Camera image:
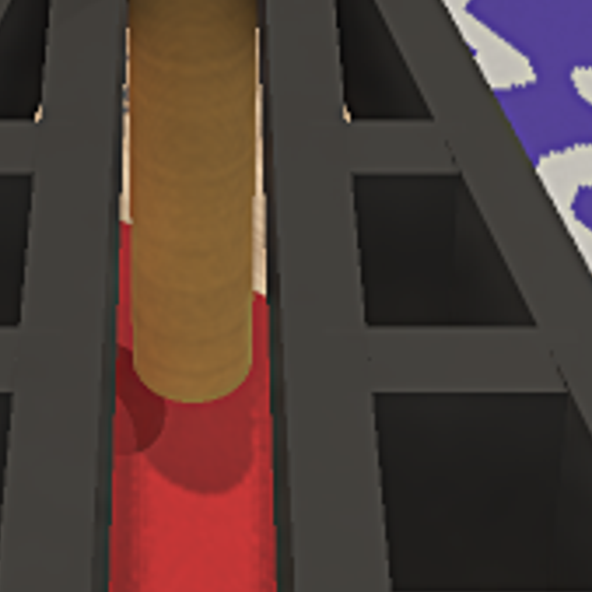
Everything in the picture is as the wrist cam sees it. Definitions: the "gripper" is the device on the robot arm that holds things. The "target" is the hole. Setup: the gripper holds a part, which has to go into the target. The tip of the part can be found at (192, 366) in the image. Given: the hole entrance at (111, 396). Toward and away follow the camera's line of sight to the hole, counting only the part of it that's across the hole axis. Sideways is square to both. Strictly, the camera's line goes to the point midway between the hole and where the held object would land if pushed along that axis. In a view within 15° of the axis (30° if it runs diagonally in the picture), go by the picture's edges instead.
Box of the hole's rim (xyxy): [55, 340, 165, 454]
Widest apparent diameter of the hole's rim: 126 px
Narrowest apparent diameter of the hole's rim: 97 px
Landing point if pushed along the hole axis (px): (129, 433)
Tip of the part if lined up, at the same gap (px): (172, 328)
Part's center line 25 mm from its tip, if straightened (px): (420, 123)
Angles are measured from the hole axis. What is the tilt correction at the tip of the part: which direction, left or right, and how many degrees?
Left, 29°
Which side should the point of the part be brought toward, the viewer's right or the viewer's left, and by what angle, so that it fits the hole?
The viewer's left, 29°
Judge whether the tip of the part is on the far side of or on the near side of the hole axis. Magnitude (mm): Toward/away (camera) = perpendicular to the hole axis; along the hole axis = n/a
Near side, 1 mm
